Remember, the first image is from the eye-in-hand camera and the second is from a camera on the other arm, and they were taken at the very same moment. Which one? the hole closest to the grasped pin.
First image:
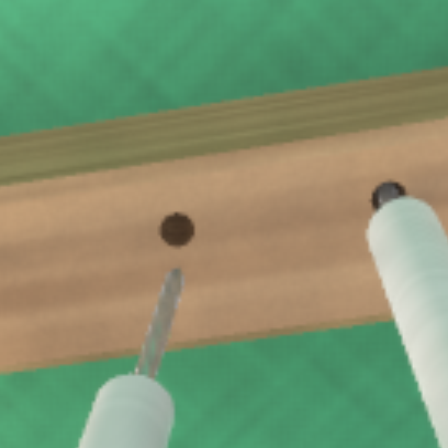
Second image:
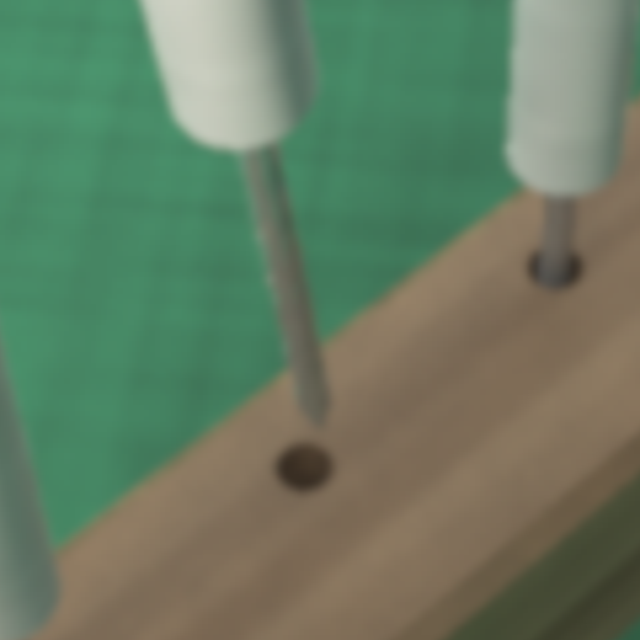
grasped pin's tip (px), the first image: (178, 268)
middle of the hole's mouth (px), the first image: (177, 230)
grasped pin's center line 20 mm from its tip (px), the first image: (155, 344)
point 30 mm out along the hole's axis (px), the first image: (179, 327)
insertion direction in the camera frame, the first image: [0.06, -0.48, 0.87]
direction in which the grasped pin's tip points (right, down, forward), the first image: [0.18, -0.51, 0.84]
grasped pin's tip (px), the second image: (320, 427)
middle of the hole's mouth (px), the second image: (304, 467)
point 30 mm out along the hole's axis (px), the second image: (283, 158)
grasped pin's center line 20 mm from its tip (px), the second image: (281, 251)
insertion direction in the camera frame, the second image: [0.03, 0.50, 0.87]
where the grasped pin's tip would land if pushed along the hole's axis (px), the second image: (324, 488)
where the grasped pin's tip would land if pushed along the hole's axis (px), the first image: (177, 248)
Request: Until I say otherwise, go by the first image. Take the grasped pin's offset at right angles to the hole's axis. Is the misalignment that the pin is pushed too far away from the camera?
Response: Yes
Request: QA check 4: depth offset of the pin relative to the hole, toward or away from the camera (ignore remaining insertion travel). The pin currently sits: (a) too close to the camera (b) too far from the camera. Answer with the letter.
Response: b
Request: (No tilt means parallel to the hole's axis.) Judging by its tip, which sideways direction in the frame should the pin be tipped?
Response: Left
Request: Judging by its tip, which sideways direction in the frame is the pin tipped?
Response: Right
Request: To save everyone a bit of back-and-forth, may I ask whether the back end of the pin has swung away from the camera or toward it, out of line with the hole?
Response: Away
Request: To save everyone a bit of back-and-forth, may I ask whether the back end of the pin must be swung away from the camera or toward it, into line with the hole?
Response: Toward
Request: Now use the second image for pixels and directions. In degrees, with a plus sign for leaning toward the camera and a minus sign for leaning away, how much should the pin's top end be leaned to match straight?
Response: -6°
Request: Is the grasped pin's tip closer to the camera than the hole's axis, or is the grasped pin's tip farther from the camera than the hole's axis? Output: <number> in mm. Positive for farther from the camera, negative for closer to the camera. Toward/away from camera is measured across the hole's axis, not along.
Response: -2
